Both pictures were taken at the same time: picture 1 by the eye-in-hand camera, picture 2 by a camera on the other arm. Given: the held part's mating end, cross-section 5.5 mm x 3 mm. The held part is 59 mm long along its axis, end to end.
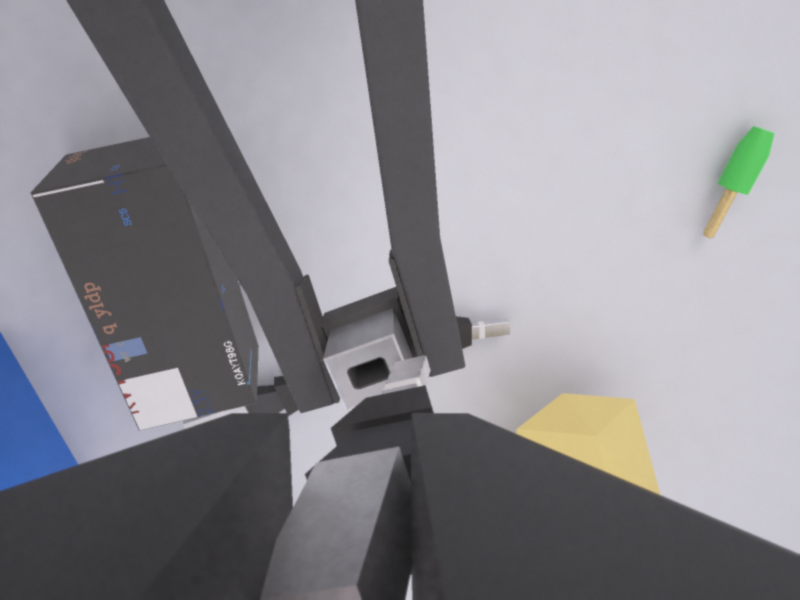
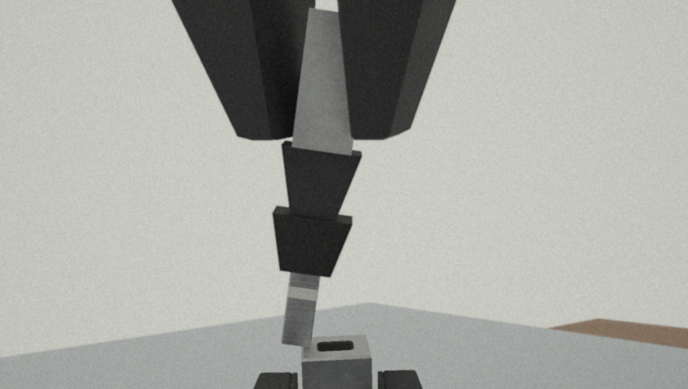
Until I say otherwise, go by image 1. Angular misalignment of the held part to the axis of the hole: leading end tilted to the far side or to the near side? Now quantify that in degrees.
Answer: 1.4° to the near side

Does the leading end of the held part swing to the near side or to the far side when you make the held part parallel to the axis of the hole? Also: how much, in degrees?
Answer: 1.4° to the far side

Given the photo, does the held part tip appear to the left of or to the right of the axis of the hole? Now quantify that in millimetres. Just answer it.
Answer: 7.2 mm right

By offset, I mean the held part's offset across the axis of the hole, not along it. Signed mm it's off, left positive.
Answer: -7.2 mm

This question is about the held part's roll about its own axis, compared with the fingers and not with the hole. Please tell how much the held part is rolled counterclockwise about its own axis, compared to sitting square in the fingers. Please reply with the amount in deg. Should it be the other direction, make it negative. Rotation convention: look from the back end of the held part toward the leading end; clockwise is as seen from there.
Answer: 17.1

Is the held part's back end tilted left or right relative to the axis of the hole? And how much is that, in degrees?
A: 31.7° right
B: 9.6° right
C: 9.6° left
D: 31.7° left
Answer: C

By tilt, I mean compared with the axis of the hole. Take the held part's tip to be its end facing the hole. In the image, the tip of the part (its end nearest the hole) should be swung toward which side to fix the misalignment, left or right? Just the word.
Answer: left

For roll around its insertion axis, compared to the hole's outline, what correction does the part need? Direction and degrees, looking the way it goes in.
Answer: Counterclockwise 3.9°

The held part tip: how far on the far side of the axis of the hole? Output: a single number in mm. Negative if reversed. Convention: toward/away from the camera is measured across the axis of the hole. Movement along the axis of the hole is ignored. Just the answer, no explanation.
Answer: -1.5

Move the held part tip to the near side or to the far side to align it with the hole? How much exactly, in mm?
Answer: 1.5 mm to the far side

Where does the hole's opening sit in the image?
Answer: (369, 373)

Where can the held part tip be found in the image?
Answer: (412, 366)

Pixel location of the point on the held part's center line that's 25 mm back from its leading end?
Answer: (386, 440)

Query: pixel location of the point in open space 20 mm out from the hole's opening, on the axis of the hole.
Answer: (364, 428)

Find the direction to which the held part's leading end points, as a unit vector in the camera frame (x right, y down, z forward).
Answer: [0.17, -0.30, 0.94]

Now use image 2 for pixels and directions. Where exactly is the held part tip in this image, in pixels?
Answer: (296, 342)

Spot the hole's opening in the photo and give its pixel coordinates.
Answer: (335, 345)

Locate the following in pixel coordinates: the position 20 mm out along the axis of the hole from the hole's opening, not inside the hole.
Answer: (332, 240)

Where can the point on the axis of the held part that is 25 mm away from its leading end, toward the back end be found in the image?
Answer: (313, 212)

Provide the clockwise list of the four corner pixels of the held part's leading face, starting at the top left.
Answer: (282, 336), (311, 340), (310, 347), (280, 343)

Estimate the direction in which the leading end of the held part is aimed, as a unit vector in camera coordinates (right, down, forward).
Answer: [-0.14, 0.97, 0.19]

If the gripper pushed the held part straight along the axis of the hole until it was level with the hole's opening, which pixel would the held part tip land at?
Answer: (296, 345)

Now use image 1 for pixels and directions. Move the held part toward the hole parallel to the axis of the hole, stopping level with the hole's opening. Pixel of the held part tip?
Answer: (412, 364)

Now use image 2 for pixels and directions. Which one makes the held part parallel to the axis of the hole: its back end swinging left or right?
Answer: Left

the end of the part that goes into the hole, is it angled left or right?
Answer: left

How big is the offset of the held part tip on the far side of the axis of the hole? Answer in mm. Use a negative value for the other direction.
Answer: 1.1

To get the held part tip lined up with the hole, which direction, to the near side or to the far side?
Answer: Near side
